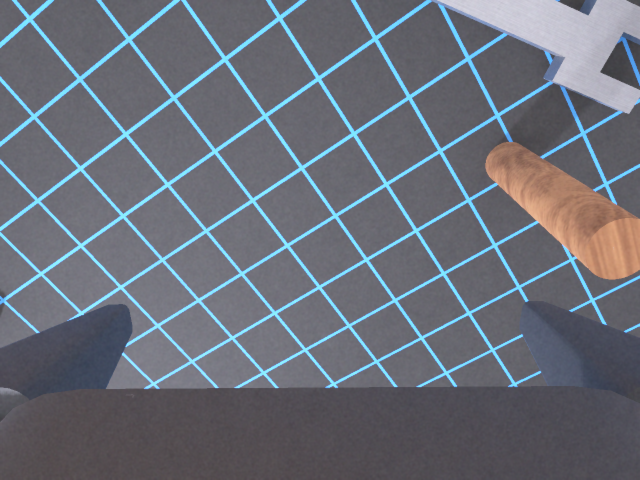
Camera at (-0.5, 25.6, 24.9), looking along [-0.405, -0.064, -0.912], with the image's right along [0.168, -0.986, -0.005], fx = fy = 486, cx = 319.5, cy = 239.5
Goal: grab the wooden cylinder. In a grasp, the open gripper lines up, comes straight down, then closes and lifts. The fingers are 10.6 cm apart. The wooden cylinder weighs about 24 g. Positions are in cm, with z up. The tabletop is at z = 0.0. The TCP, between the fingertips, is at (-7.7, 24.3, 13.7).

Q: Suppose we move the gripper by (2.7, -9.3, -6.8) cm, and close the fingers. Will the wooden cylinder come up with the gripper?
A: Yes.
